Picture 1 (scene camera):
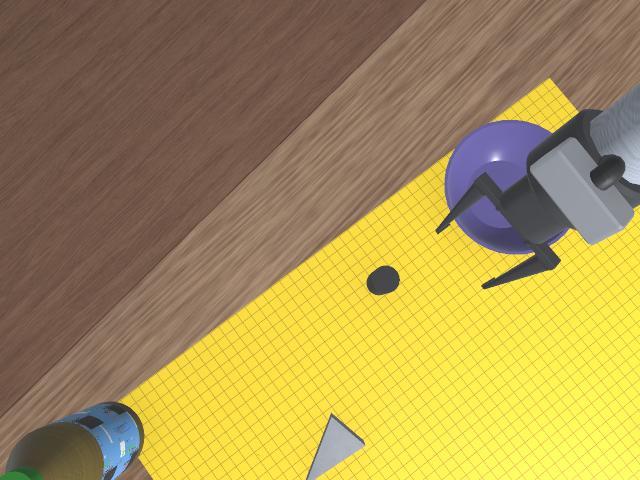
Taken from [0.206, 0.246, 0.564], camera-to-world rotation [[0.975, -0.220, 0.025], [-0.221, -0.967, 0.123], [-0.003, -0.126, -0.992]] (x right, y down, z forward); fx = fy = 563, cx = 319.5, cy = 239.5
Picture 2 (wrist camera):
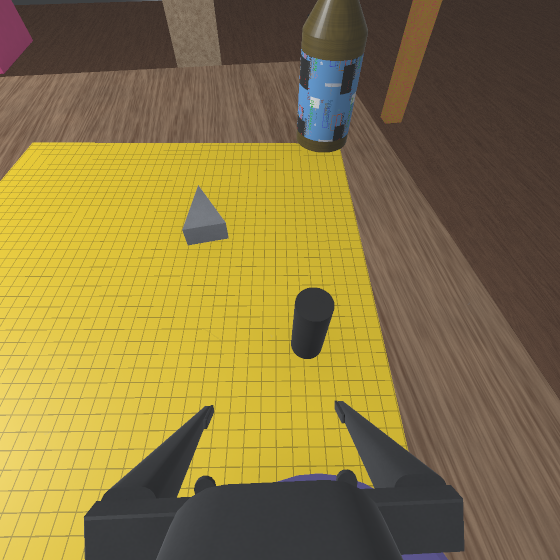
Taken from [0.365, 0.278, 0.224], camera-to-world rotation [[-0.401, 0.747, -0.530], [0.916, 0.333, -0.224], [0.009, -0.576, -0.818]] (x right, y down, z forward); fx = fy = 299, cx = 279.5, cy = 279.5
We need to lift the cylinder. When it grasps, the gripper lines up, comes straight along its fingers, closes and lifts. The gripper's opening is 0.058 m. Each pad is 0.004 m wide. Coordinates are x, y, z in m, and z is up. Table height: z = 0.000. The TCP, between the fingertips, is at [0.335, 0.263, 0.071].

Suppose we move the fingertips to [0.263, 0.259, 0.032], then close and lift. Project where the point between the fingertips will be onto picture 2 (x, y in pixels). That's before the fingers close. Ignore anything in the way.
[311, 318]

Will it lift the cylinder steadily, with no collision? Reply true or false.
true

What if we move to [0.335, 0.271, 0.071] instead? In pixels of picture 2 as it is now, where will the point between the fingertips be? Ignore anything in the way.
[290, 412]

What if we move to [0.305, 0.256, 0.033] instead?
[284, 369]

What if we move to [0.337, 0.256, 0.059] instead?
[260, 408]

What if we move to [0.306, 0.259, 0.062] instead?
[288, 356]

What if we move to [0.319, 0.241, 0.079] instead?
[247, 352]

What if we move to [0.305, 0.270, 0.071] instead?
[309, 357]

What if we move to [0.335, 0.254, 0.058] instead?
[258, 404]

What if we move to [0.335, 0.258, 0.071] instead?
[265, 402]
